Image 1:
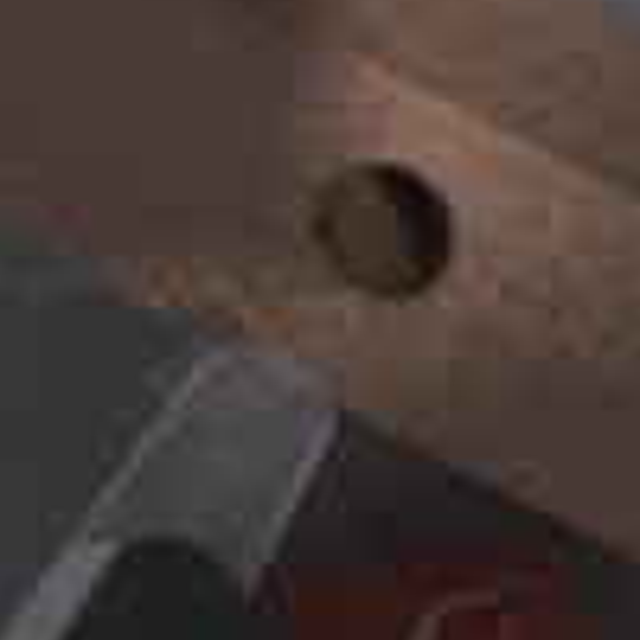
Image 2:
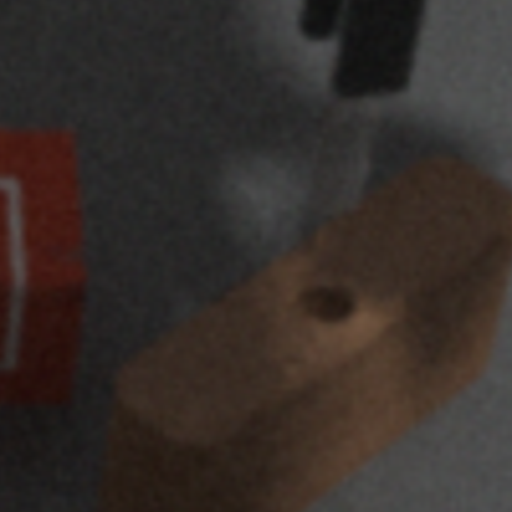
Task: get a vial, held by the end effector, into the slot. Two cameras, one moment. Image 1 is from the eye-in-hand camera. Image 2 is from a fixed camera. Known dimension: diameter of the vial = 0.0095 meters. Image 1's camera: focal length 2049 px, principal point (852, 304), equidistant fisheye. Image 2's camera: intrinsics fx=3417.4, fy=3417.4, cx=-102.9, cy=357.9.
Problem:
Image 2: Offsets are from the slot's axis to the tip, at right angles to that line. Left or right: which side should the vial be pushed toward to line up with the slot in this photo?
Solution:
right
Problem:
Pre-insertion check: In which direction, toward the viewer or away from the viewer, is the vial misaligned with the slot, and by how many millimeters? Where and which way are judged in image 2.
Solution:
Away from the viewer, 3 mm
